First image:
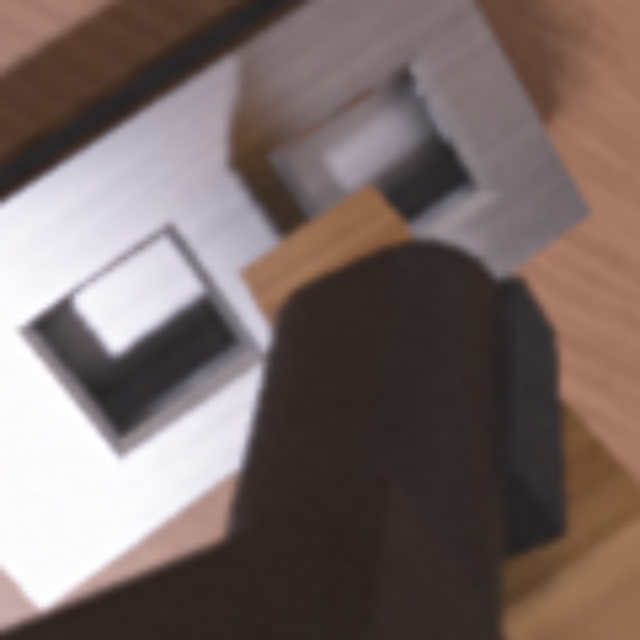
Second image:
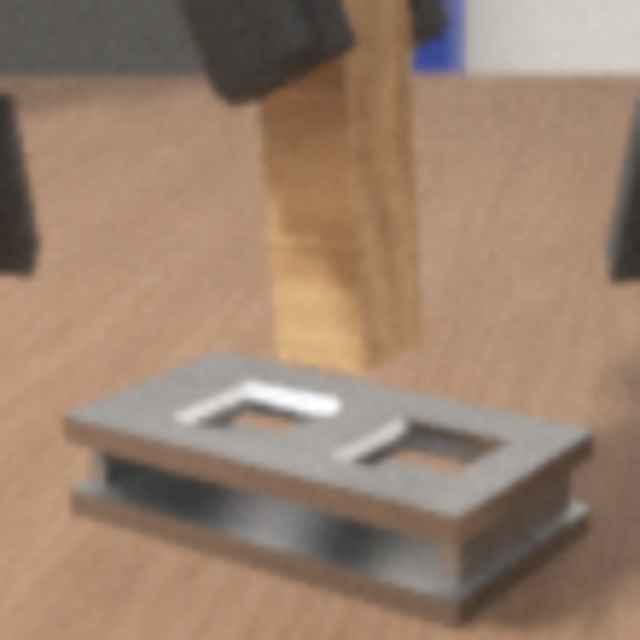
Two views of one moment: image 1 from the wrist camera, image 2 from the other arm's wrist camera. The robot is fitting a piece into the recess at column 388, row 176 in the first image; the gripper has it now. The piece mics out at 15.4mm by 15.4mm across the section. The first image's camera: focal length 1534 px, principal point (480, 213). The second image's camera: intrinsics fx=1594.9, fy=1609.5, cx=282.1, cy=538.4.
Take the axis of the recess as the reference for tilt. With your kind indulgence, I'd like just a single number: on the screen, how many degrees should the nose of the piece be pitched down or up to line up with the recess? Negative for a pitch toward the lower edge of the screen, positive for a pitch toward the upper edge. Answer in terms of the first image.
-1.6°
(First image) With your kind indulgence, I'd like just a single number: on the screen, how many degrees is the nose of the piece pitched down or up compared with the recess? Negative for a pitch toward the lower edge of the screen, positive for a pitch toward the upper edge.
+1.6°
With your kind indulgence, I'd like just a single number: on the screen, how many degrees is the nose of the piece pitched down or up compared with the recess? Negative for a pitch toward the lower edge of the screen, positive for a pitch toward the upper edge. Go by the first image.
+1.6°
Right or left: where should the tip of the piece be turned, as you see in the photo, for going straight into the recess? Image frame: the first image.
left
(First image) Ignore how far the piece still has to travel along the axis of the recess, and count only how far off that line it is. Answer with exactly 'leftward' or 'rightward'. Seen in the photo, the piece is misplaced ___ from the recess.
leftward
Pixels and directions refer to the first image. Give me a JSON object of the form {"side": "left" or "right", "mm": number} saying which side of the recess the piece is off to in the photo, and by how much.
{"side": "left", "mm": 9.3}
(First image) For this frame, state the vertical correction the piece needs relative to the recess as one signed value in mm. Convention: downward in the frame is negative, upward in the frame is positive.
+6.9 mm
